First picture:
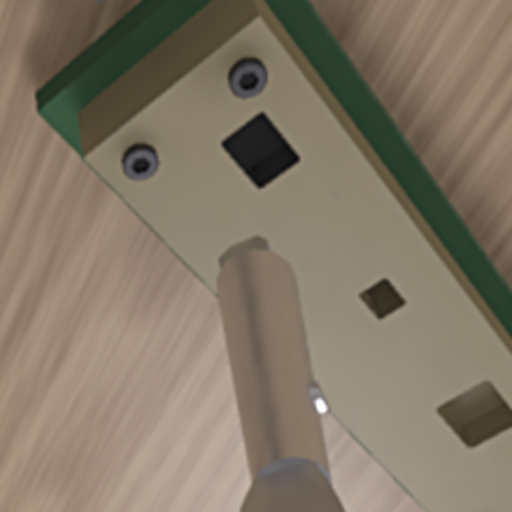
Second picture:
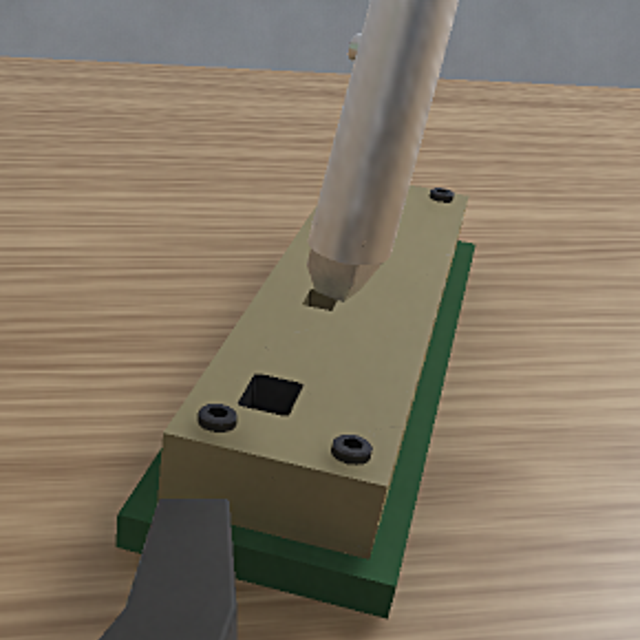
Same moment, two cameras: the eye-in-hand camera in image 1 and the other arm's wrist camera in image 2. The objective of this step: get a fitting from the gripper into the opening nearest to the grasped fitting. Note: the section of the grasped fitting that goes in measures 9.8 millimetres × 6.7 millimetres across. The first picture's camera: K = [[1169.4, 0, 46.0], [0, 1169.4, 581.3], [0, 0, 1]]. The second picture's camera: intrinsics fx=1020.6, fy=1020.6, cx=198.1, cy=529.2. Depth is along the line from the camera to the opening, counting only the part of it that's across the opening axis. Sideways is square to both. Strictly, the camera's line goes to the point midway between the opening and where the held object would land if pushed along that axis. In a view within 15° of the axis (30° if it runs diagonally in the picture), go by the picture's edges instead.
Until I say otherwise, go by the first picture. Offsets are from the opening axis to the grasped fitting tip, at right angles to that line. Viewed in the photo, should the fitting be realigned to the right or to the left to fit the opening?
Right
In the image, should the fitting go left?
No
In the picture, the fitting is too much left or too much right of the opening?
Too much left
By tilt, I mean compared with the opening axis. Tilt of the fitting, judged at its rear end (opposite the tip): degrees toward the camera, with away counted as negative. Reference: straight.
-2°
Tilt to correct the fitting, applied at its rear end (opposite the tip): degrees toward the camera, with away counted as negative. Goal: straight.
2°
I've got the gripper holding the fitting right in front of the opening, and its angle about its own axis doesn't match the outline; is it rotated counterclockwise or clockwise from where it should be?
It's rotated 14° clockwise from where it should be.
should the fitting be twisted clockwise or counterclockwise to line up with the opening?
counterclockwise
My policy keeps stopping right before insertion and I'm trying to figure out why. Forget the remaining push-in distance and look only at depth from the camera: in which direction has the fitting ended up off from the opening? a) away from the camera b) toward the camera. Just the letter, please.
a
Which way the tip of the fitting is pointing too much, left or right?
It points too much to the right.
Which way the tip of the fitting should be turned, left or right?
It should be turned to the left.
